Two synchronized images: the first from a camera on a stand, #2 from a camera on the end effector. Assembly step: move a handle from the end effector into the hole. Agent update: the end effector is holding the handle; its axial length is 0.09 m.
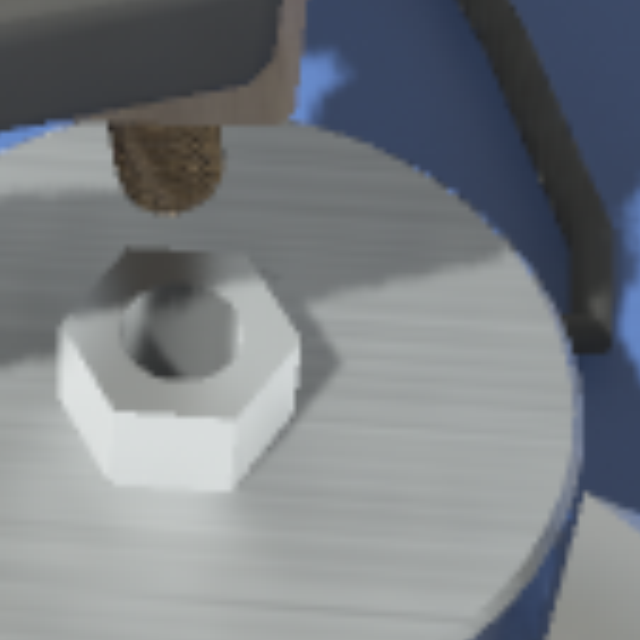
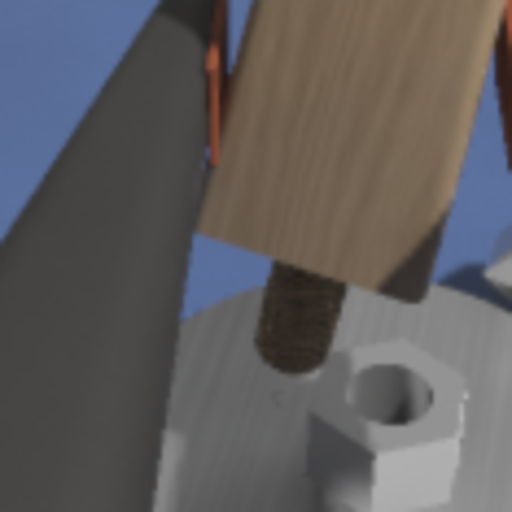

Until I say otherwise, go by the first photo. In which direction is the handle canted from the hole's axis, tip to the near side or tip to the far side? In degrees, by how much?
far side, 9°
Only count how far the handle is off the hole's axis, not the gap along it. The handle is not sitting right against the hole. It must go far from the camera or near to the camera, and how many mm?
Near to the camera, by 10.4 mm.
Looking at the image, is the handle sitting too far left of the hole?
Yes
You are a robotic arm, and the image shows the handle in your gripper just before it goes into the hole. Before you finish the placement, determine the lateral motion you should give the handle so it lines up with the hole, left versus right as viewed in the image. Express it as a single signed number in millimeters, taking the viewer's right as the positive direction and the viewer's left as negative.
+1.5 mm
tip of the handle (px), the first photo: (171, 170)
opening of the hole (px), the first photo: (181, 331)
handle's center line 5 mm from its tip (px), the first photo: (164, 132)
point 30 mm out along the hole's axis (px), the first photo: (201, 38)
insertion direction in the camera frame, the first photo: [0.01, 0.56, 0.83]
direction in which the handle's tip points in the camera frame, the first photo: [0.15, 0.42, 0.89]
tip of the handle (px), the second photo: (291, 345)
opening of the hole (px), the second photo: (389, 394)
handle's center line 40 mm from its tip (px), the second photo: (369, 55)
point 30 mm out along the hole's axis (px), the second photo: (410, 155)
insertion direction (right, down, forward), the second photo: [-0.06, 0.91, 0.41]
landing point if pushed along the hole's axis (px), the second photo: (288, 387)
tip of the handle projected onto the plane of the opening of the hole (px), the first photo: (167, 221)
